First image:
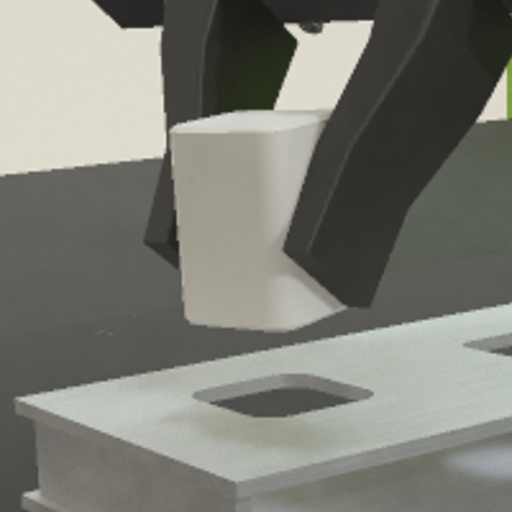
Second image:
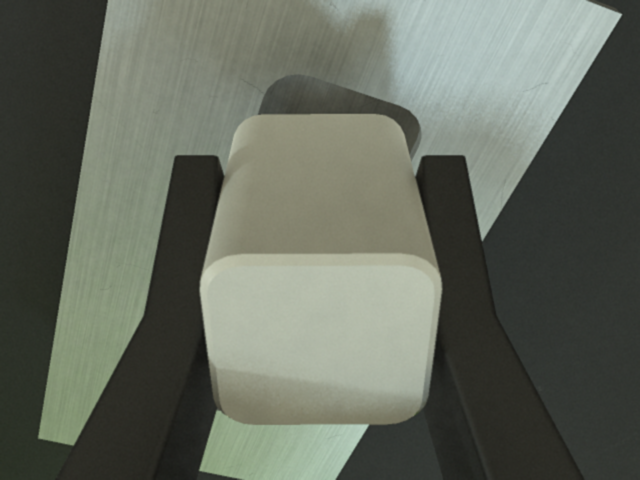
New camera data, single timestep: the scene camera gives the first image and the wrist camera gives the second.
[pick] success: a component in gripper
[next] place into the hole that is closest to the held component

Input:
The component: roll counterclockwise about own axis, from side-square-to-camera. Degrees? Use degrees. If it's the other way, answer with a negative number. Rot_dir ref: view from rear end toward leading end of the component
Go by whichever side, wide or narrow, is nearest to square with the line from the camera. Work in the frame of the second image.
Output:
-1
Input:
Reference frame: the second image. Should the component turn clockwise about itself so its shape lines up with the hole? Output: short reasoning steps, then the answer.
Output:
Across its leading end, its midline runs from (243, 188) to (395, 187)
Matched to the hole, that would run from (245, 166) to (389, 209)
So it's rolled about 19° counterclockwise
Answer: Yes
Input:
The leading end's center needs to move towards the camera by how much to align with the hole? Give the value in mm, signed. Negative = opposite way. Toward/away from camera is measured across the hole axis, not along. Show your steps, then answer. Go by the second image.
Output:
The second image: leading end at (319, 188), hole at (327, 161)
The first image: leading end at (269, 313), hole at (281, 394)
Let g be the gap along the axis, d the offset away from the second image's camera, and s the offset to the right in the second image
s ≈ -1.2 mm
In the second image it looks 3.7 mm out along the axis: 0.5 g + 0.86 d + 0.01 s = 3.7
In the first image it looks 14.0 mm out along the axis: 0.97 g + 0.2 d + 0.13 s = 14.0
Solving: g = 15.6 mm, d = -4.7 mm
Answer: -4.7
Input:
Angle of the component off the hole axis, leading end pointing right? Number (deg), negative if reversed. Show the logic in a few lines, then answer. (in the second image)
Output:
Leading end at (319, 188)
30 mm back along its center line: (320, 329)
If it were straight, that would be at (318, 339)
The difference has a component of 2.0 px right
At about 9.44 px/mm, that's 2.0 / 9.44 = 0.2 mm
Its rear end leans asin(0.2 / 30) = 0° that way
Answer: 0
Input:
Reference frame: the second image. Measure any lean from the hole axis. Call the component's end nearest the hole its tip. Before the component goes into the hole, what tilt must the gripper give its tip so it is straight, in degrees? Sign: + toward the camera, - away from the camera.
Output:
+3°
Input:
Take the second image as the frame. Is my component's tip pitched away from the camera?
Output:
Yes.
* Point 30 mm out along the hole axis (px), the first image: (275, 225)
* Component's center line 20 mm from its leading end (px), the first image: (261, 198)
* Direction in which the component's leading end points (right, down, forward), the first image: [0.09, 0.97, 0.25]
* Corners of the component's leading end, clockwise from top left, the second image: (237, 117), (400, 117), (390, 250), (247, 250)
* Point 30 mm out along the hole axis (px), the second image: (329, 279)
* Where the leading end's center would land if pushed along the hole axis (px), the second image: (319, 136)
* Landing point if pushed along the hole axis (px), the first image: (273, 401)
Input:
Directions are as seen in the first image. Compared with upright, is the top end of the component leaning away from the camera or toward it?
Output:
toward
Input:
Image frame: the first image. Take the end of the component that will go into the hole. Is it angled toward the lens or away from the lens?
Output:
Away from the lens
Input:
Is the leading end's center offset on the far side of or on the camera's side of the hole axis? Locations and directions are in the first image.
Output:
Camera's side
